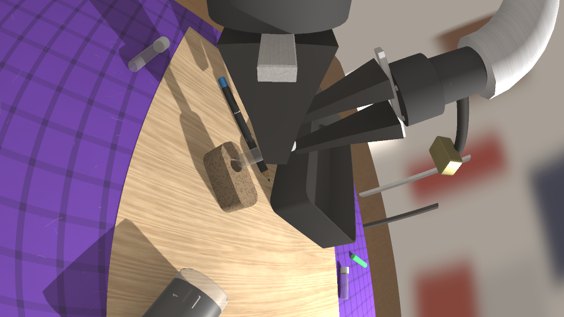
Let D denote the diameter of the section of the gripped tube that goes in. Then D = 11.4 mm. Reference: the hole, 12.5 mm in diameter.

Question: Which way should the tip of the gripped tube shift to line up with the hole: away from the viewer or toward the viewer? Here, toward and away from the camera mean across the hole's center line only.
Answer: toward
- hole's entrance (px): (236, 164)
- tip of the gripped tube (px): (240, 161)
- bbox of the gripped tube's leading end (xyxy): [236, 155, 244, 167]
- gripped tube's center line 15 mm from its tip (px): (253, 156)
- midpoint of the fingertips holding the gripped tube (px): (275, 150)
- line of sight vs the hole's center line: 48°
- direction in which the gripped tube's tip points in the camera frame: [-0.79, 0.28, 0.55]
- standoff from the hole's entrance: 3 mm
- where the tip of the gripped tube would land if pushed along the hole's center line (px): (238, 162)
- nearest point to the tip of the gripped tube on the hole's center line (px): (238, 163)
